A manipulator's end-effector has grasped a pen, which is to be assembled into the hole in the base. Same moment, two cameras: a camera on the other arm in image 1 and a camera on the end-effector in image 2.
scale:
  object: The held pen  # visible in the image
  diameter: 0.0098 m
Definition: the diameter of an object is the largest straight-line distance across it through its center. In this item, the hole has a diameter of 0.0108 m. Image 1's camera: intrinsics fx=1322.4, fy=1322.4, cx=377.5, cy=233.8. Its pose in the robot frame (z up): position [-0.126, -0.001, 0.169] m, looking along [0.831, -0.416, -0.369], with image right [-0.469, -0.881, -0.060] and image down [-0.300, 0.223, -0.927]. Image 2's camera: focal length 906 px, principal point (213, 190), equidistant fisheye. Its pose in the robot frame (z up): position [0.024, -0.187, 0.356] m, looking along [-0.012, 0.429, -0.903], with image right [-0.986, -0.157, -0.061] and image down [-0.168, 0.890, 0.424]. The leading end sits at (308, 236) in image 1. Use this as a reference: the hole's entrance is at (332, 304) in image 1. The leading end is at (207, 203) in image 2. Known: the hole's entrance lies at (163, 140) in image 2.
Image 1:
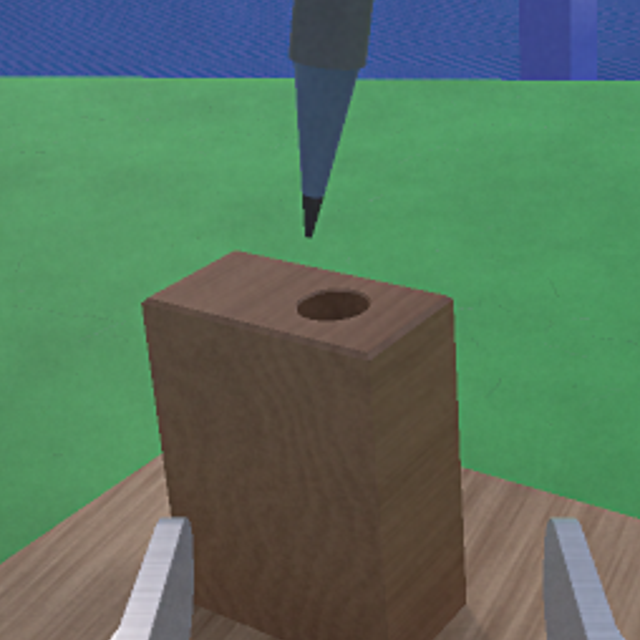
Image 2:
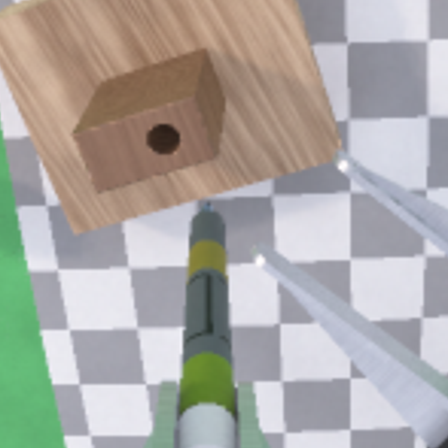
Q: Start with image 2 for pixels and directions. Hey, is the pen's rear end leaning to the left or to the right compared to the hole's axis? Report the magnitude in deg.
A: 2° right
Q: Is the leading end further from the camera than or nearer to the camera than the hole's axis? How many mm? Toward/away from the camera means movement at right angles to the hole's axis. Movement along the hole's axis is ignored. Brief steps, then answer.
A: Image 2: leading end at (207, 203), hole at (163, 140)
Image 1: leading end at (308, 236), hole at (332, 304)
Let g be the gap along the axis, d the offset away from image 2's camera, and s the offset to the right in image 2
s ≈ 17.8 mm
In image 2 it looks 14.9 mm out along the axis: 0.39 g + 0.92 d - 0.07 s = 14.9
In image 1 it looks 9.1 mm out along the axis: 0.91 g - 0.15 d - 0.39 s = 9.1
Solving: g = 19.2 mm, d = 9.4 mm
=> 9.4 mm further
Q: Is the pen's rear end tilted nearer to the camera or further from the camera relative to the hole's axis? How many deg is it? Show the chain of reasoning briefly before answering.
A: Leading end at (207, 203)
50 mm back along its center line: (207, 257)
If it were straight, that would be at (194, 287)
The difference has a component of 30.1 px nearer to the camera
At about 3.33 px/mm, that's 30.1 / 3.33 = 9.0 mm
Its rear end leans asin(9.0 / 50) = 10° that way, so its leading end points further from the camera
=> 10° nearer
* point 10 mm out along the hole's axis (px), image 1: (327, 242)
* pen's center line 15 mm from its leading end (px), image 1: (320, 125)
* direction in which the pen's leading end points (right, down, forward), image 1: [-0.12, 0.94, 0.32]
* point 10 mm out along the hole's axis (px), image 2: (160, 151)
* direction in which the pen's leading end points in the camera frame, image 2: [-0.01, -0.26, 0.96]
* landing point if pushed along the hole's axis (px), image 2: (211, 178)
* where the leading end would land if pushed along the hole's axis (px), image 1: (319, 367)
